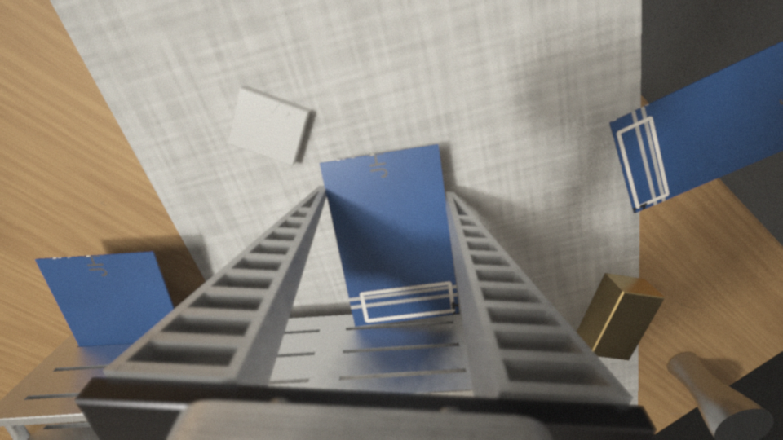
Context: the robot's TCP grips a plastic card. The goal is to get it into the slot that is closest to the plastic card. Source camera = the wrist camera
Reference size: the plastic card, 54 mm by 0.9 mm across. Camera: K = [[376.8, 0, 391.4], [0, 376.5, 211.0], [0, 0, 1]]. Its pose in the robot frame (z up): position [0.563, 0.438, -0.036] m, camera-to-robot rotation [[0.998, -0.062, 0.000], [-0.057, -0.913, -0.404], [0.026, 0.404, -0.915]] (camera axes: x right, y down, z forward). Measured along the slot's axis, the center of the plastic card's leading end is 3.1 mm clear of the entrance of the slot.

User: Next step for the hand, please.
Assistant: Tilt the plastic card's back end 6.0 deg right and 7.6 deg toward the camera, pivoting on its tip. Twist it 3.1 deg counterclockwise, as seen from its back end. Shift the plastic card 0.0039 m left. Then slide it straight in.
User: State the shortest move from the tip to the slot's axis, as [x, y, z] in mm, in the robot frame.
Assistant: [-3.9, 0.0, 0.1]
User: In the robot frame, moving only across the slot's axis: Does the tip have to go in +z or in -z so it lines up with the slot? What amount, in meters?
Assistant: +z, 0.0001 m
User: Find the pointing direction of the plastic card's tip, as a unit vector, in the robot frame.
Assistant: [0.10, -0.99, 0.13]
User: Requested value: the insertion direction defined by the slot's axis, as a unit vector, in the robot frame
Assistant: [0.00, -1.00, 0.00]
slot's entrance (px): [399, 325]
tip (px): [406, 320]
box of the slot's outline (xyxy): [345, 320, 453, 330]
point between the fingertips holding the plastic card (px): [386, 192]
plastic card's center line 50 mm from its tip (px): [391, 228]
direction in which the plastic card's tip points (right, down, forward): [0.16, 0.95, 0.28]
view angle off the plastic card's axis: 57.6 deg
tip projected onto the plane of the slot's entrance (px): [407, 325]
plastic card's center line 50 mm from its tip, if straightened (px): [402, 233]
